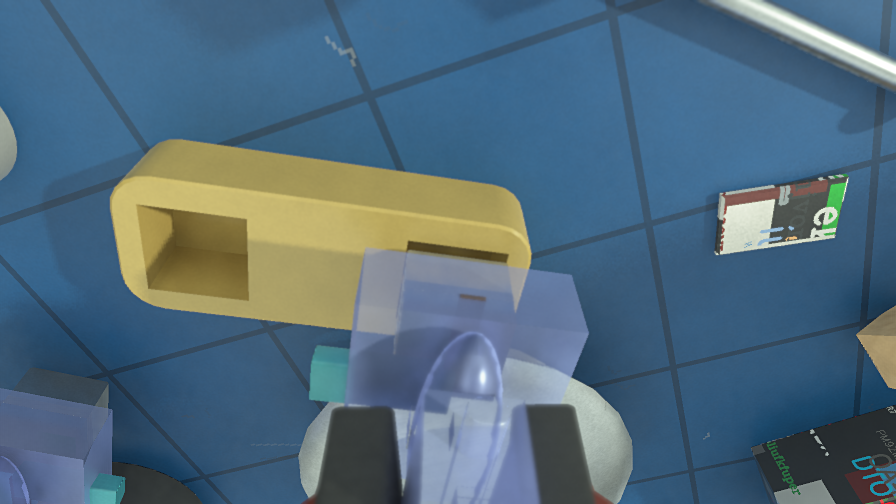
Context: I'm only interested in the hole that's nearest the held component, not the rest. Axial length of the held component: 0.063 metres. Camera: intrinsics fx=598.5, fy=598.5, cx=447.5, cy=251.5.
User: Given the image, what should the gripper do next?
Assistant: It's lined up and straight, so slide it straight in.
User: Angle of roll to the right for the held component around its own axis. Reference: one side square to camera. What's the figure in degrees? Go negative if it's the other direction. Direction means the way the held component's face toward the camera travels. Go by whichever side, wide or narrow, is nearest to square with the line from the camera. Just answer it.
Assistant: 10.2
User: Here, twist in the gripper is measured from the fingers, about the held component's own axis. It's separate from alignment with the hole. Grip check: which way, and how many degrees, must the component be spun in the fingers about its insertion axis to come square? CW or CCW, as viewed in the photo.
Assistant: CCW 10.4°
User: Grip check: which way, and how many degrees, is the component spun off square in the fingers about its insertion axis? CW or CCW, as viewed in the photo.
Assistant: CW 10.4°
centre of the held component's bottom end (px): (449, 293)
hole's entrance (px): (450, 287)
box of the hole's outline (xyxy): [395, 240, 509, 329]
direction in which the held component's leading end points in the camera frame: [-0.01, -0.56, 0.83]
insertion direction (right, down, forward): [-0.01, -0.57, 0.82]
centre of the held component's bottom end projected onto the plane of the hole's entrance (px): (449, 287)
